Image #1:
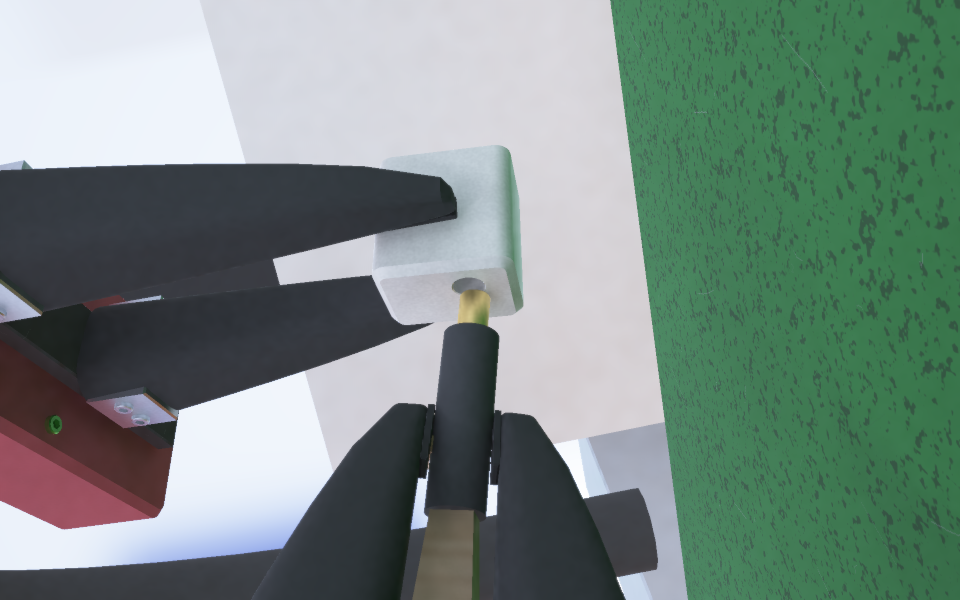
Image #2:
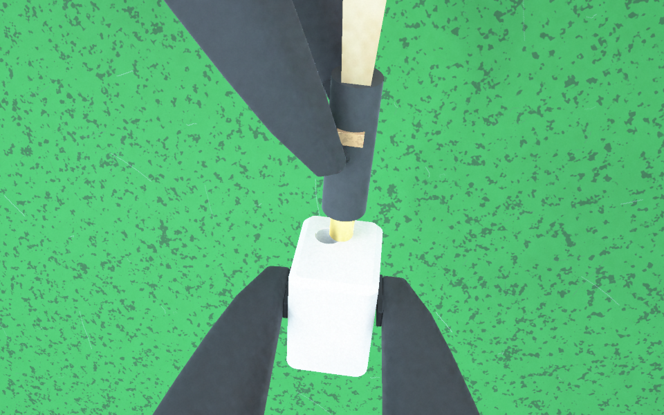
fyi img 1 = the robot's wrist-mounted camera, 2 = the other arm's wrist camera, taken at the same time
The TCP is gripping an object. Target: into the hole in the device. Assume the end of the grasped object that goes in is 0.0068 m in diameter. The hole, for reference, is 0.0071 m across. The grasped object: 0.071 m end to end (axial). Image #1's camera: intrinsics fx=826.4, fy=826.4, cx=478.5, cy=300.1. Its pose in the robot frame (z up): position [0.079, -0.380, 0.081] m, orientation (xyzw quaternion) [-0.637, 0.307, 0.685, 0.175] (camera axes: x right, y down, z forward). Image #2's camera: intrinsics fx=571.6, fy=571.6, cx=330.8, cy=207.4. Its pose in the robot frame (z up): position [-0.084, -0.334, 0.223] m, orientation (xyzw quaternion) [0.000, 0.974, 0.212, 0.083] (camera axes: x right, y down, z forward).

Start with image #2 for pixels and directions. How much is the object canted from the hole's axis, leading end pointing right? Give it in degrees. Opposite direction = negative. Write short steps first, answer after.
Leading end at [341, 234]
50 mm back along its center line: [358, 71]
If it were straight, that would be at [355, 63]
The difference has a component of 2.5 px right
At about 4.36 px/mm, that's 2.5 / 4.36 = 0.6 mm
Its rear end leans asin(0.6 / 50) = 1° that way, so its leading end points left
So: -1
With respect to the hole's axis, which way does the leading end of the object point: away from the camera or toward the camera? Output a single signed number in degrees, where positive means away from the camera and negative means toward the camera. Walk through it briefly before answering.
If it were straight, the object would be seen about 53° from end-on
It's seen about 48° from end-on
Its rear end leans 53 - 48 = 5° toward the camera, so its leading end points away from the camera
So: +5
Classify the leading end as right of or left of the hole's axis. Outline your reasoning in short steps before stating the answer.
Leading end at [341, 234], hole at [328, 235]
Gap along the axis ≈ 0.4 mm
Pushed straight in, it lands at [340, 235]
Its miss has a component of 12.5 px right
Scale that way ≈ 3.54 px/mm
Offset = 12.5 / 3.54 = 3.5 mm
So: right
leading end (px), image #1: [475, 296]
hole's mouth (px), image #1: [468, 287]
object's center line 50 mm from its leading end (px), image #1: [454, 520]
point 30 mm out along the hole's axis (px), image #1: [468, 412]
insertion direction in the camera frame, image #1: [-0.01, -0.84, 0.54]
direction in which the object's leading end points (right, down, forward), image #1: [0.08, -0.86, 0.51]
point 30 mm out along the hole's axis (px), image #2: [335, 141]
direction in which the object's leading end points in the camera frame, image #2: [-0.07, 0.77, 0.64]
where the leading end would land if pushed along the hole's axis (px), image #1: [475, 295]
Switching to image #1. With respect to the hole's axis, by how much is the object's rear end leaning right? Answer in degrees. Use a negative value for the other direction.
-5
